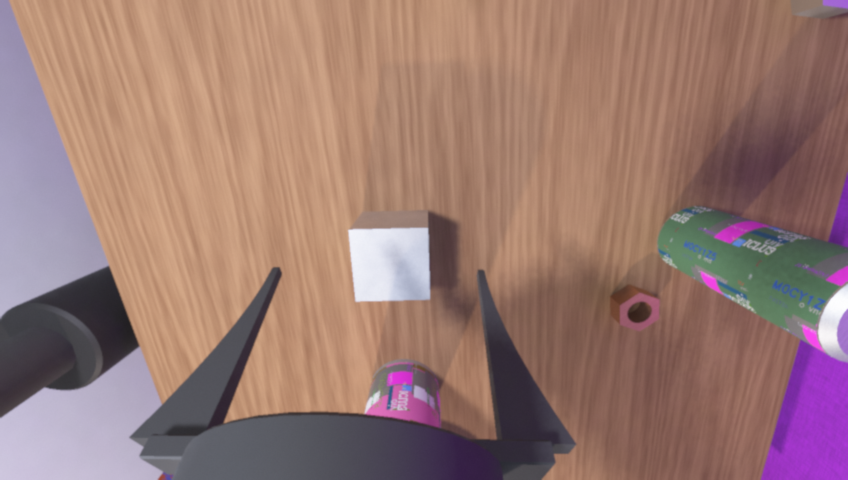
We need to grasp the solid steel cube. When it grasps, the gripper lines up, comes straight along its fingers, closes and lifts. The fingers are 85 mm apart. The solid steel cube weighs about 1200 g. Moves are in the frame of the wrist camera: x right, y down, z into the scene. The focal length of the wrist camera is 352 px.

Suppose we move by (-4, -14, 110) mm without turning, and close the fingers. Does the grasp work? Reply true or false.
true

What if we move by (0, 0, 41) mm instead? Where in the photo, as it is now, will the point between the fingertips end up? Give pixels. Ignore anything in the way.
(388, 264)

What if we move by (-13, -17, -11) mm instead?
(343, 231)

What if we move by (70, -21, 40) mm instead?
(515, 226)

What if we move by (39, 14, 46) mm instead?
(459, 288)

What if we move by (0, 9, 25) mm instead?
(385, 285)

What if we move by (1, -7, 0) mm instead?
(380, 255)

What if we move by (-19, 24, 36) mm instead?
(352, 309)

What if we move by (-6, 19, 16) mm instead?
(371, 308)
